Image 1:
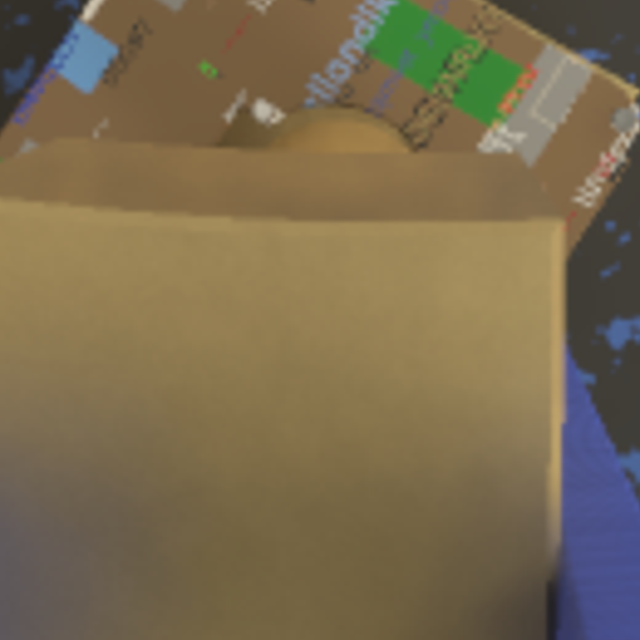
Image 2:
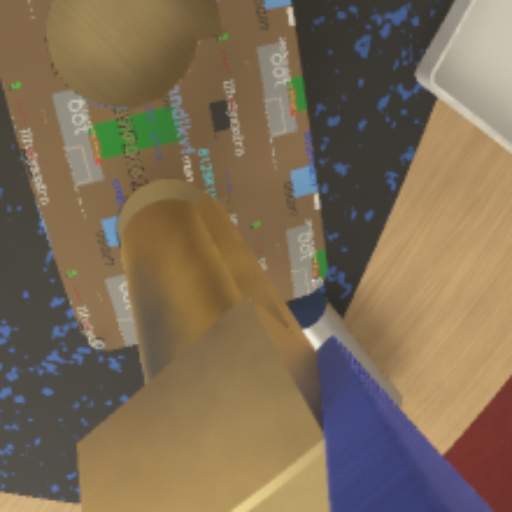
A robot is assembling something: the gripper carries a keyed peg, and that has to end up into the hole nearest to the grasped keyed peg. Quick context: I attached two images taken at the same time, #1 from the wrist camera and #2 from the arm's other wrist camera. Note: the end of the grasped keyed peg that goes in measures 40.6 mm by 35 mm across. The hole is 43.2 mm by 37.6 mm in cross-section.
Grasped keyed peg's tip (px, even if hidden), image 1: (337, 210)
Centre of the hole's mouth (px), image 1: (331, 200)
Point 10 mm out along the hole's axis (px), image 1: (327, 209)
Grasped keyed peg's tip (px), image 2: (169, 243)
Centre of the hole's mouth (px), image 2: (168, 227)
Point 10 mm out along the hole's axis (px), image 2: (172, 238)
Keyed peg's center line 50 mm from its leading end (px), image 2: (196, 318)
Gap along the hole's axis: 10.9 mm
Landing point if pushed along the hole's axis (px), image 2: (164, 230)
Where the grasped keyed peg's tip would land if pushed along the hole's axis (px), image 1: (340, 200)

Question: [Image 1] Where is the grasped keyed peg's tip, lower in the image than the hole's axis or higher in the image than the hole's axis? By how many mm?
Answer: Higher, 0.1 mm

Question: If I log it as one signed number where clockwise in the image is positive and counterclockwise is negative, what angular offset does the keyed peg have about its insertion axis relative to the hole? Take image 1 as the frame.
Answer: -32.2°

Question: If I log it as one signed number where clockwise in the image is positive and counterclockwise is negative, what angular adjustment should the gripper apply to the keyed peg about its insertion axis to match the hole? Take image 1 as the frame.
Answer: 32.2°
